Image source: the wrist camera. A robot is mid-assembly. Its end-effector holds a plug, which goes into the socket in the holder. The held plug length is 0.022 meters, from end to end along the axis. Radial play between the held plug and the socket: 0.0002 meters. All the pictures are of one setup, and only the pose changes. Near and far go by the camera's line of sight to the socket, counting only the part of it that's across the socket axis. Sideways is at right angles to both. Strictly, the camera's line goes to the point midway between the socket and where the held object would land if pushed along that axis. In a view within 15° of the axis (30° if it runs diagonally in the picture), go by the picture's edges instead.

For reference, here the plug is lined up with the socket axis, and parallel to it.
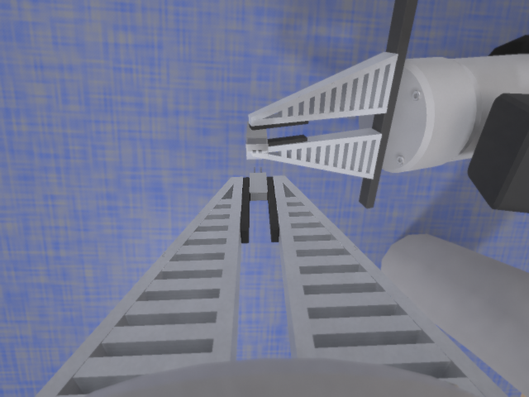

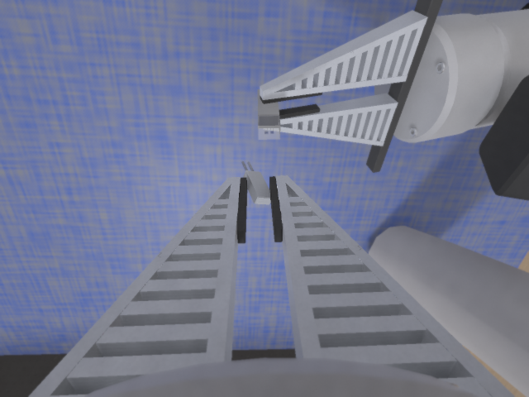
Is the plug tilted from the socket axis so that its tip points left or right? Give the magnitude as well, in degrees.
left, 18 deg
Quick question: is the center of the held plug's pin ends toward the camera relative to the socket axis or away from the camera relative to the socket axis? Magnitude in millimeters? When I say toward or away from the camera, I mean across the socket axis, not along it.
toward, 1 mm
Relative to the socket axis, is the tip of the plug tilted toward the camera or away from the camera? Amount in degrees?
0 deg
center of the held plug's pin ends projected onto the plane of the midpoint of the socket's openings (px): [246, 131]

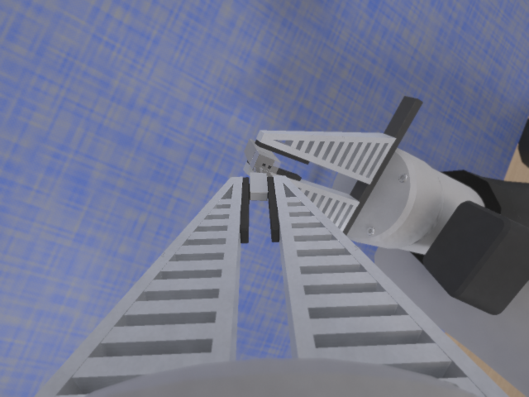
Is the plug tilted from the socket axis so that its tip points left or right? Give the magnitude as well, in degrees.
right, 11 deg
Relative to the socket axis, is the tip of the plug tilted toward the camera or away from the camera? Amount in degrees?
toward, 5 deg
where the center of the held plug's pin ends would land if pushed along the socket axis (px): [257, 167]

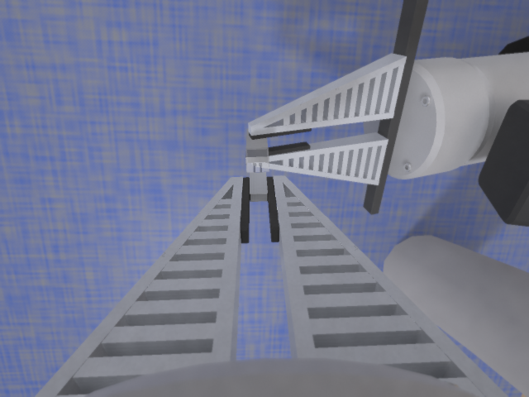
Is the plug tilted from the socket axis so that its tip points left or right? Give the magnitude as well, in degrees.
0 deg
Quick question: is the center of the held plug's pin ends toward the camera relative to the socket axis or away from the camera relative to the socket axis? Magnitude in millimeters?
toward, 3 mm
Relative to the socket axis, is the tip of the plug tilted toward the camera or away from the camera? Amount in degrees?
toward, 1 deg
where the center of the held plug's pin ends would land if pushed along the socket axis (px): [257, 158]
